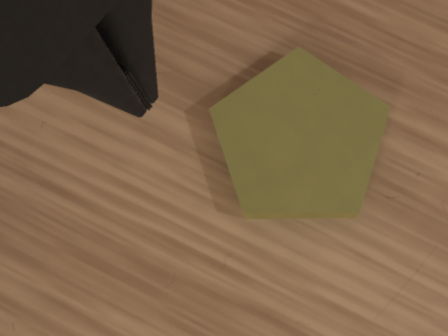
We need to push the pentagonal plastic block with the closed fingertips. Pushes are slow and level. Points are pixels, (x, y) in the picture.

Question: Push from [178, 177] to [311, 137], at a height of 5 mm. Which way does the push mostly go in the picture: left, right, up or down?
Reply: right

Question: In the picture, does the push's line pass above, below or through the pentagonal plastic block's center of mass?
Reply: Through it

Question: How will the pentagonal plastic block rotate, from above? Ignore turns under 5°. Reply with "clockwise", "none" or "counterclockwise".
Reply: none
